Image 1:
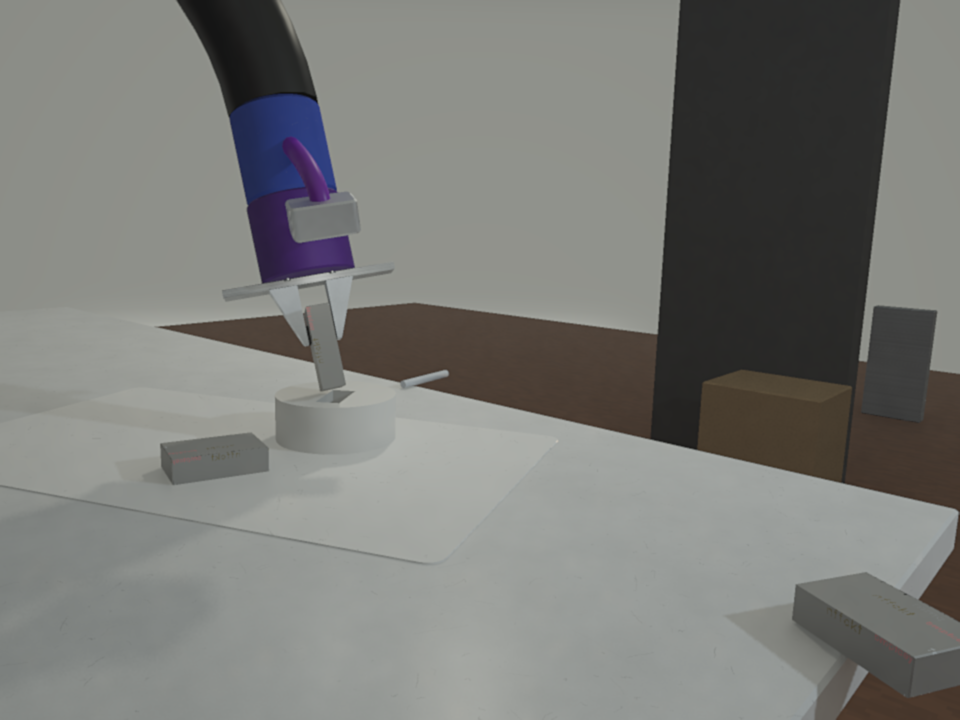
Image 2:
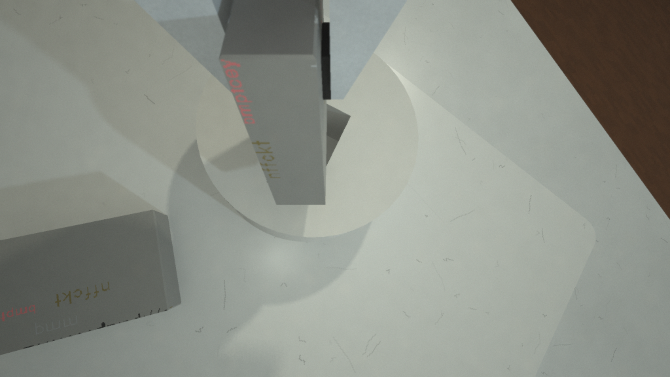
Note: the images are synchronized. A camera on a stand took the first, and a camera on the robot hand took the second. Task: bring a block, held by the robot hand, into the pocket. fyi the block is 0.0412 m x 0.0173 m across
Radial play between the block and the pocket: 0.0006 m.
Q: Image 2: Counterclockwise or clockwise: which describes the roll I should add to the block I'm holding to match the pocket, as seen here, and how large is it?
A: Clockwise, 23°.

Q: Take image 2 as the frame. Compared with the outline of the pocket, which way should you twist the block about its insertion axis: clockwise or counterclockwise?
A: Twist it clockwise.

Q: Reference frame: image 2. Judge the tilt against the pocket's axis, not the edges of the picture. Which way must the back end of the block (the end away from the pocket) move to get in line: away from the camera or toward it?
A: Toward it

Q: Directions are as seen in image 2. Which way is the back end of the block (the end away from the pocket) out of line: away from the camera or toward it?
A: Away from the camera

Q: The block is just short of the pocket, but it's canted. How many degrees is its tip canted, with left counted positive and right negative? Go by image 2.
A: -13°

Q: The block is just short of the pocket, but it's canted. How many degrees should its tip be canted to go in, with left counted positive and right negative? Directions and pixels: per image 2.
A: +13°

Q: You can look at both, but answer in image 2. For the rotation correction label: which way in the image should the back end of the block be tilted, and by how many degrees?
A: Right, 13°

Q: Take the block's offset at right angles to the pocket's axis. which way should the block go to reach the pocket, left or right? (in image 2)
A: right

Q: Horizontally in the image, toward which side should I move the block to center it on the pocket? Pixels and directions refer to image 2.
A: The right.

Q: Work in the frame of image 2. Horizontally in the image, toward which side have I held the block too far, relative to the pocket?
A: The left.

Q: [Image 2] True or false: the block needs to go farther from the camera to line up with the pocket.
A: True
